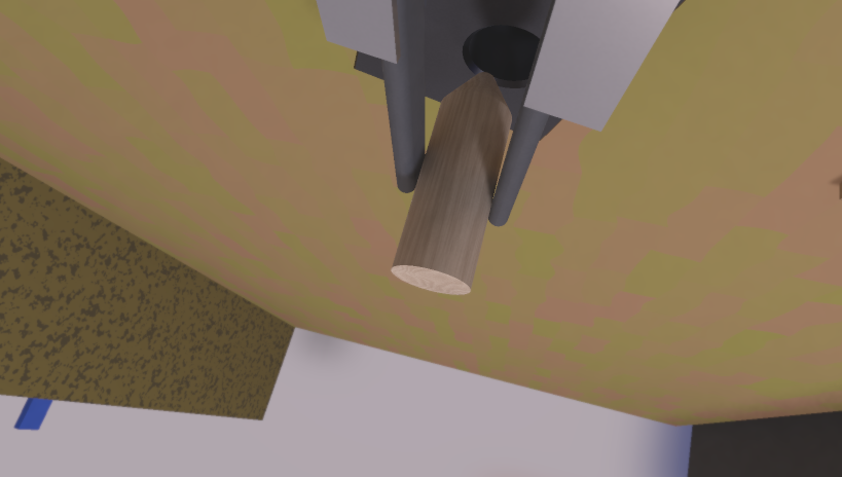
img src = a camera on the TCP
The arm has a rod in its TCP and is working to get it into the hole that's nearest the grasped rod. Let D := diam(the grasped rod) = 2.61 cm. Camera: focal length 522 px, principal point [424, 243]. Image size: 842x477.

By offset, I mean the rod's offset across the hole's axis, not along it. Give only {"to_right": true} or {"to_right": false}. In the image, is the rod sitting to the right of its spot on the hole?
{"to_right": false}

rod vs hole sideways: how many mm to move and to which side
6 mm, right
